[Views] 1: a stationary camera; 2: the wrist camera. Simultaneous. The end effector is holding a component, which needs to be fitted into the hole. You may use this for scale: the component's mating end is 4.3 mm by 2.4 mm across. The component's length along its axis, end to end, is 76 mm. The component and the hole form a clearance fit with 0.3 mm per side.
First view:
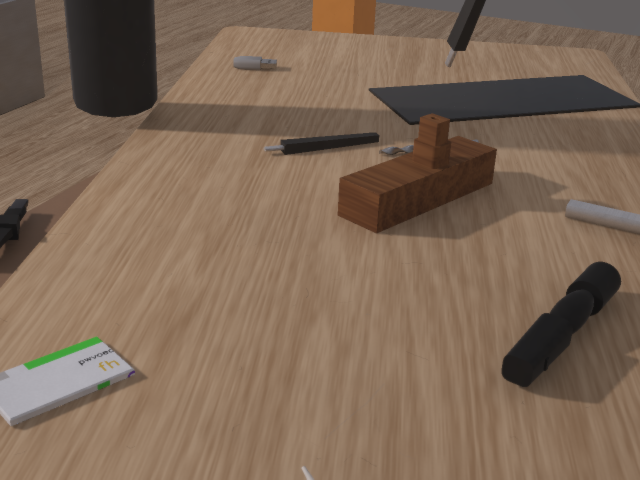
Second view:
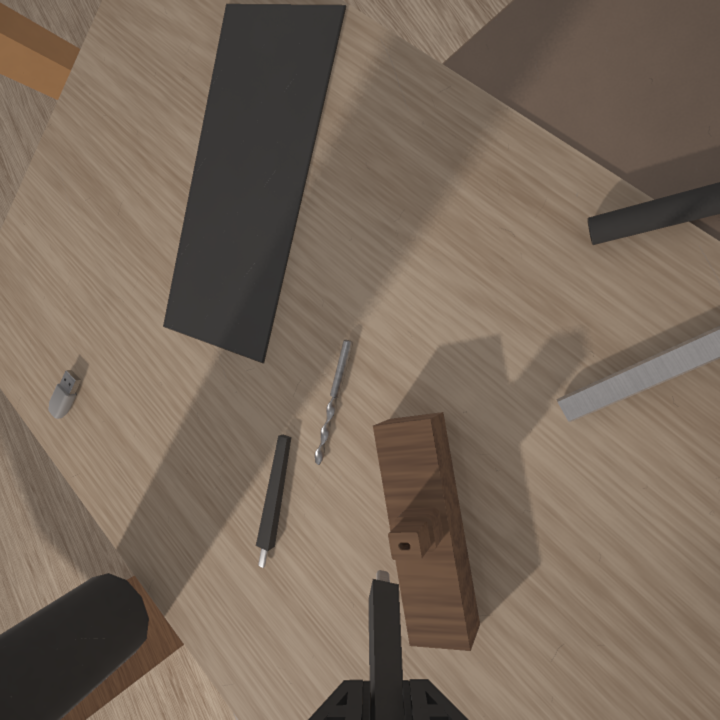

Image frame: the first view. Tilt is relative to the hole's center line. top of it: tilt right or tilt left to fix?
left
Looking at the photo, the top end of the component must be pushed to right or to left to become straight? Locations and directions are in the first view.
left
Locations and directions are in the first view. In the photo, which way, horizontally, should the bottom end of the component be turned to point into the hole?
Right
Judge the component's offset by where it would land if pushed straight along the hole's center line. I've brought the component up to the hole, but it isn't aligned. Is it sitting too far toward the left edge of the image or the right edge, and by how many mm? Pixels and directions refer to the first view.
The right edge, 3.7 mm
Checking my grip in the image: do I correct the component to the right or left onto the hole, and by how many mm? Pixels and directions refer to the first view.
Left, 3.7 mm
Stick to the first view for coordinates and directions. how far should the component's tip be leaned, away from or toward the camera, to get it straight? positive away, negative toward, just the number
-17°
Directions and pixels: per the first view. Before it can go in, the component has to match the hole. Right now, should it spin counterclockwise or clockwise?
counterclockwise
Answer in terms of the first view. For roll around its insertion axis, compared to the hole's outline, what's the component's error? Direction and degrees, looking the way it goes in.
Clockwise 22°
